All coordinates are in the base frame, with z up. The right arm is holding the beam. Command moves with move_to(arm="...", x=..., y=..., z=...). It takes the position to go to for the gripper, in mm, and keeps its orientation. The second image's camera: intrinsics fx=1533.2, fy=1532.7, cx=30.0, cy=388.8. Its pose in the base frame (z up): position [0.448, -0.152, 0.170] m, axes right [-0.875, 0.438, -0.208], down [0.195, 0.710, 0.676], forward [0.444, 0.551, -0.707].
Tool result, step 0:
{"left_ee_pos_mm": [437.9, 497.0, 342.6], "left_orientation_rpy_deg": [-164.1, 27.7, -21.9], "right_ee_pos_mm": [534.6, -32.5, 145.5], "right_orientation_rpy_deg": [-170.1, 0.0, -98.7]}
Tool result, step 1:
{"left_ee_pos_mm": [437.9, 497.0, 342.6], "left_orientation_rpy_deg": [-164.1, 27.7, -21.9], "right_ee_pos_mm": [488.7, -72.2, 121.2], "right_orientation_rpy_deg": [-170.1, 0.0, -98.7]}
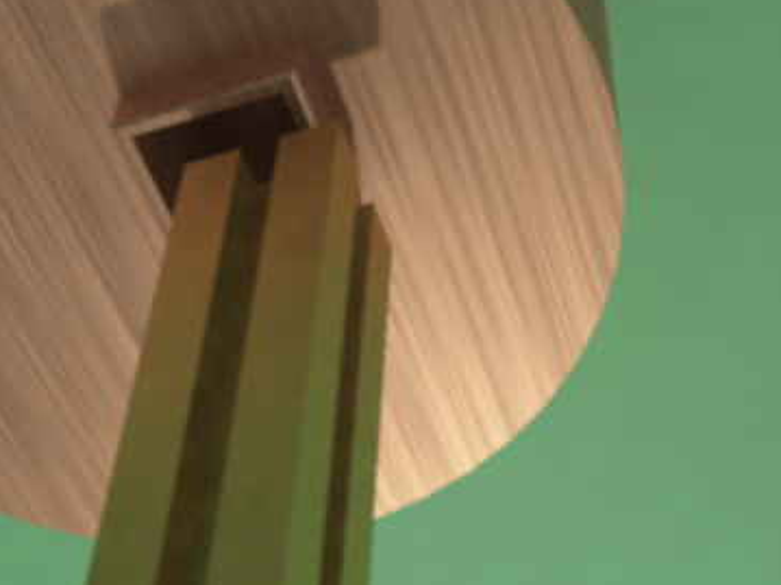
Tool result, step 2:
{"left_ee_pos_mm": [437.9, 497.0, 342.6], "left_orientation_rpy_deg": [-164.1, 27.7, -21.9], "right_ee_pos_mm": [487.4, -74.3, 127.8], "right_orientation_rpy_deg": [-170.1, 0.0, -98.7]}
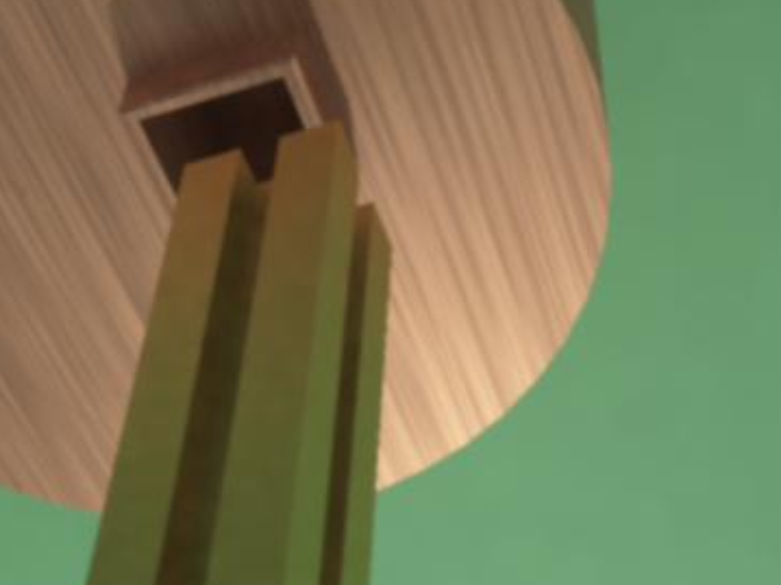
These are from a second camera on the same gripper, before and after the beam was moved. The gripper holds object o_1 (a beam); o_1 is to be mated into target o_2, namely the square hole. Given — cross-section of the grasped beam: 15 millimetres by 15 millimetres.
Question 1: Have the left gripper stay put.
move_to(arm="left", x=437.9, y=497.0, z=342.6)
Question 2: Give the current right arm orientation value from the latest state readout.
[-170.1, 0.0, -98.7]
